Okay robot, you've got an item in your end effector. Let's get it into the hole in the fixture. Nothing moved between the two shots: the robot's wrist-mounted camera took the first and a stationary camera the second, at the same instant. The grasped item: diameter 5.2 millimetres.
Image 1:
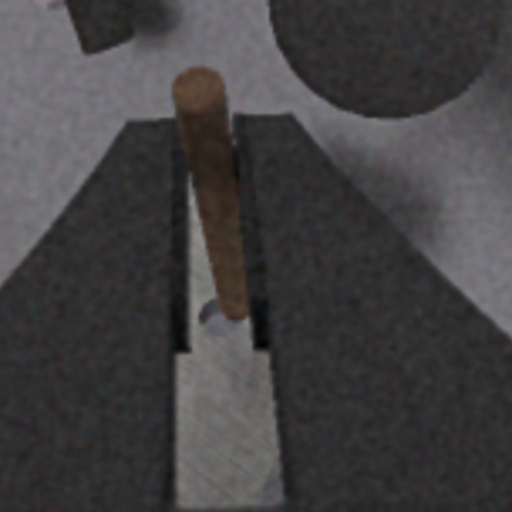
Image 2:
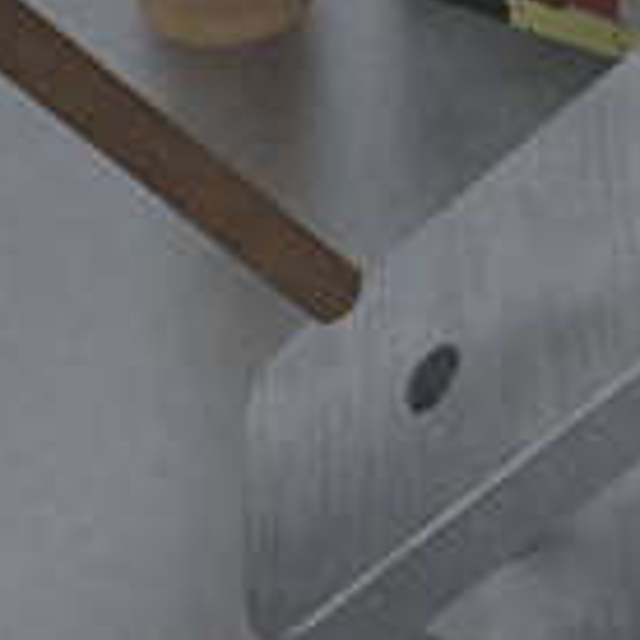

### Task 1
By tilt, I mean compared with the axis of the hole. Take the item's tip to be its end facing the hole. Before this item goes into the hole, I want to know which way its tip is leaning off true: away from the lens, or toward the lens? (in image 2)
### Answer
Away from the lens

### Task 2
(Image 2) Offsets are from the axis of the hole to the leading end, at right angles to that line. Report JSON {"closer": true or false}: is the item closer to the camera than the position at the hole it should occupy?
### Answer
{"closer": false}

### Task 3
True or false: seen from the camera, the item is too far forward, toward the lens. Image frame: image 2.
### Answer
False

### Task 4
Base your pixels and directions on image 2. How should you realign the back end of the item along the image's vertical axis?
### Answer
Tilt it down

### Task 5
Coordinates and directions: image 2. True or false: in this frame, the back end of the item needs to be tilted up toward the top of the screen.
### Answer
False

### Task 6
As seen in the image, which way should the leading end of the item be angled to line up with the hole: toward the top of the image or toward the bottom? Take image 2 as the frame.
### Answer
top

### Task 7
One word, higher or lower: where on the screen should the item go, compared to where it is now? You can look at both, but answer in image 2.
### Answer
lower

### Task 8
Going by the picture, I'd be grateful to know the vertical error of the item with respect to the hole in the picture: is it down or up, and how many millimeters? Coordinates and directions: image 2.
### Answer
Up, 1.3 mm

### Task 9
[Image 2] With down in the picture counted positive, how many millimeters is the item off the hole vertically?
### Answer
-1.3 mm
